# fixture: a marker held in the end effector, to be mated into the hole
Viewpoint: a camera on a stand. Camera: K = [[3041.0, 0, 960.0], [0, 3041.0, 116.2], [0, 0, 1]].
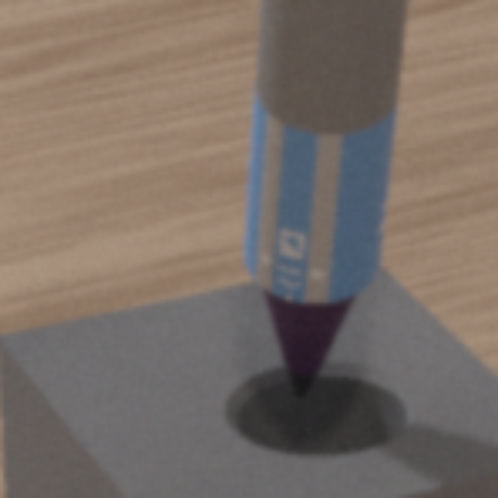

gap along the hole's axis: 0.3 mm
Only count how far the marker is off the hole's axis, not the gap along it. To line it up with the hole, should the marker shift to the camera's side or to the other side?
the camera's side
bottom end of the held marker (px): (300, 394)
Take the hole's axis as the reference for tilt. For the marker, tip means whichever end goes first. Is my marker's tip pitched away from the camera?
Yes.
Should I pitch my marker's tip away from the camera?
No.
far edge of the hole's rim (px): (322, 366)
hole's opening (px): (322, 407)
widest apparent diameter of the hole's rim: 171 px
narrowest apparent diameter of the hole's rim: 83 px
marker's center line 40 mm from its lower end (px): (331, 38)
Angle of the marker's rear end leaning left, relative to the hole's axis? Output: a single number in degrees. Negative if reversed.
-4
